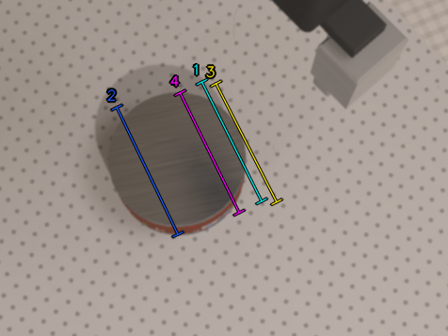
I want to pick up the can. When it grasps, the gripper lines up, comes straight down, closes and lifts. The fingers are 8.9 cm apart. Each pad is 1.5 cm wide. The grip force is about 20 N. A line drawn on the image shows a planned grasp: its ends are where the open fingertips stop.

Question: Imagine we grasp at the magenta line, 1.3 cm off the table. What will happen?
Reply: It's held firmly, and lifts cleanly.
